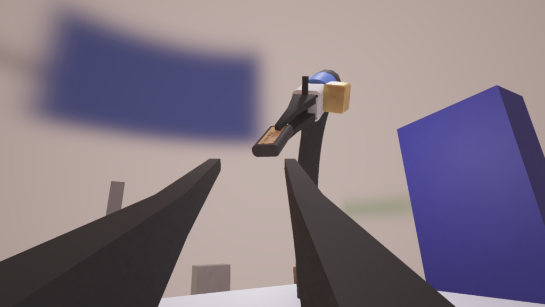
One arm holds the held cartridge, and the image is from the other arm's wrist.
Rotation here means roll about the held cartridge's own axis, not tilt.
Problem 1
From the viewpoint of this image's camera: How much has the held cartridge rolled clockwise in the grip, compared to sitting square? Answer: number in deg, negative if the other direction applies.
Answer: -9.4
